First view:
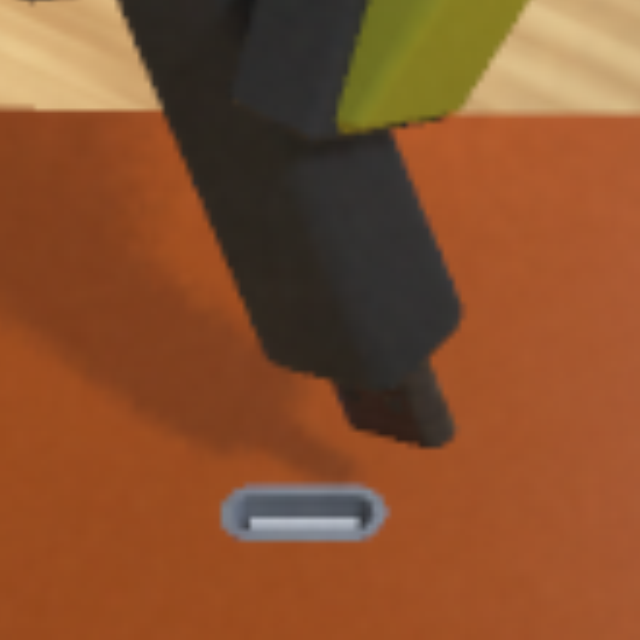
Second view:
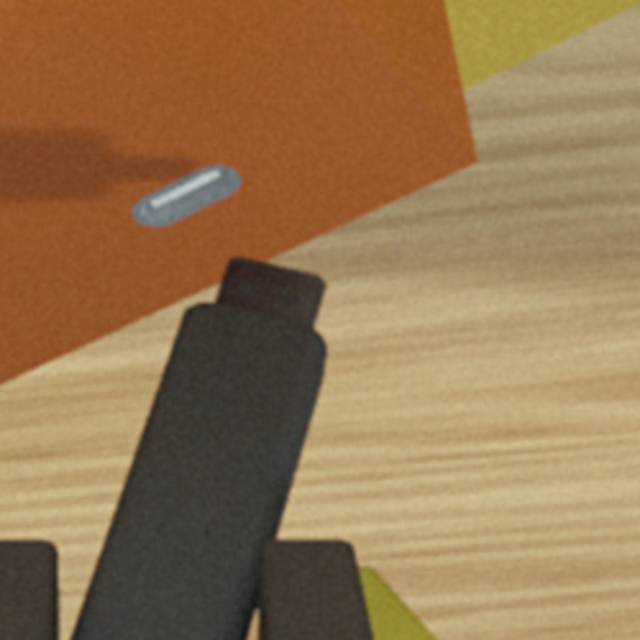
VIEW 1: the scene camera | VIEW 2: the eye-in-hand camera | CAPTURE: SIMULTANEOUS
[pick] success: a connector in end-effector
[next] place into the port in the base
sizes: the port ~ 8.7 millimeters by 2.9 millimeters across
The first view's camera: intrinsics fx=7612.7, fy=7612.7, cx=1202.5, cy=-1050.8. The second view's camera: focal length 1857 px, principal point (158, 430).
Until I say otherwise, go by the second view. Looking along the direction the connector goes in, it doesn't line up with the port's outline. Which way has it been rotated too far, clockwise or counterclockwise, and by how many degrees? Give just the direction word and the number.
clockwise 35
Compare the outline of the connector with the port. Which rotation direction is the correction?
Counterclockwise
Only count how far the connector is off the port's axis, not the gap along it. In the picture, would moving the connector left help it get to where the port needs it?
Yes
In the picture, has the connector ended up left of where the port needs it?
No
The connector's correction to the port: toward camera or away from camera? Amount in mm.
Away from camera, 1.5 mm.
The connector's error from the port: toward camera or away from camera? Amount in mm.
Toward camera, 1.5 mm.
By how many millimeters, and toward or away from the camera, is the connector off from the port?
1.5 mm toward the camera.
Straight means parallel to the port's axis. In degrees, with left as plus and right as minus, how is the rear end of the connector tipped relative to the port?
+20°
